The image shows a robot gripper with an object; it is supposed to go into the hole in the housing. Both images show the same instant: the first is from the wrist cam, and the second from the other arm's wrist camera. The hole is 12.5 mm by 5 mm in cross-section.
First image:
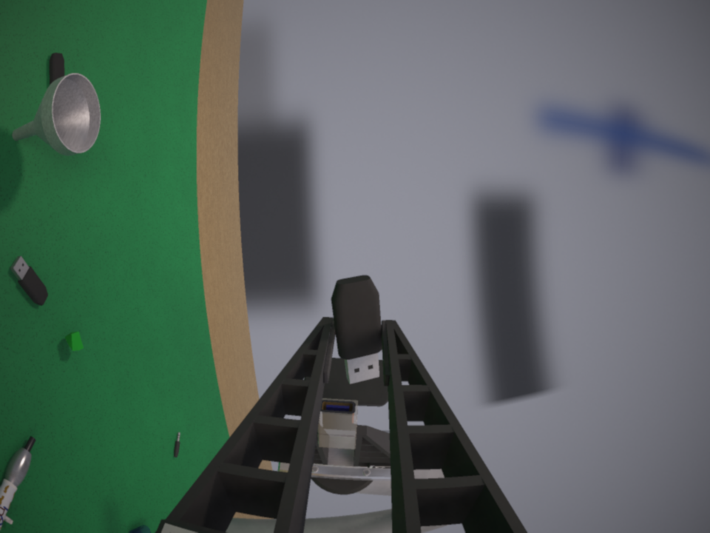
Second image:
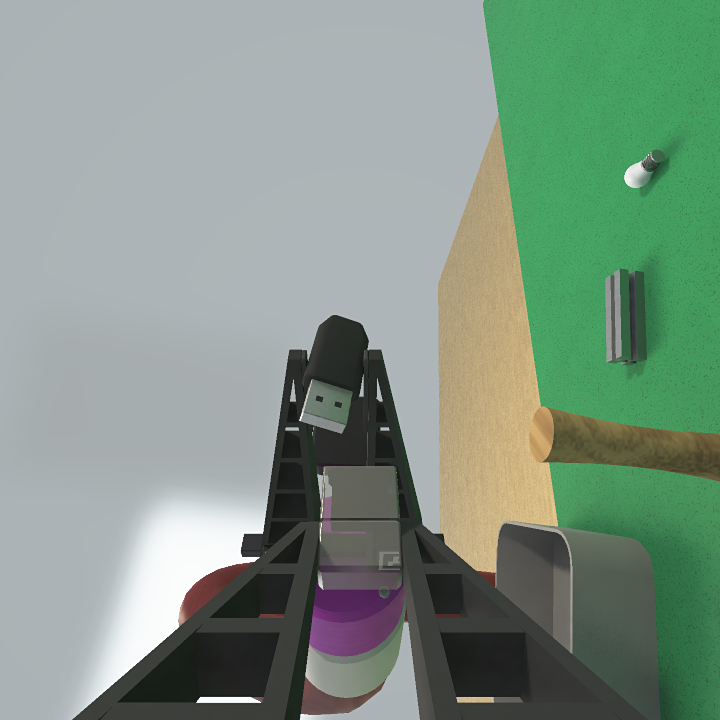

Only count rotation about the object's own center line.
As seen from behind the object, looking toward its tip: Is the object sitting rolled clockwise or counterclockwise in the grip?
Counterclockwise

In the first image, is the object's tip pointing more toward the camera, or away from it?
Away

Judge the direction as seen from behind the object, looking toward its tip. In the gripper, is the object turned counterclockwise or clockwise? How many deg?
Counterclockwise, 18 degrees
